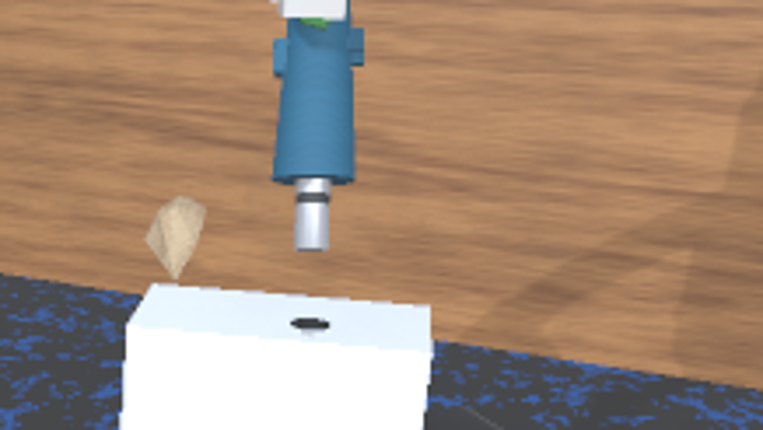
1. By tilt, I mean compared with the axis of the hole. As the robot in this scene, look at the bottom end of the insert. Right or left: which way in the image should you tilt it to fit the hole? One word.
left

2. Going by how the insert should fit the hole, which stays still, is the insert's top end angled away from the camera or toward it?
The top end is angled 20 degrees away from the camera.

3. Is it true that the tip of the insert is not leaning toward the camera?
No

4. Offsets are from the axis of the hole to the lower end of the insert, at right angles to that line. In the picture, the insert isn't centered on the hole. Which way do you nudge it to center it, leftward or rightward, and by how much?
Rightward, 1 mm

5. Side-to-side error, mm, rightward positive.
-1 mm
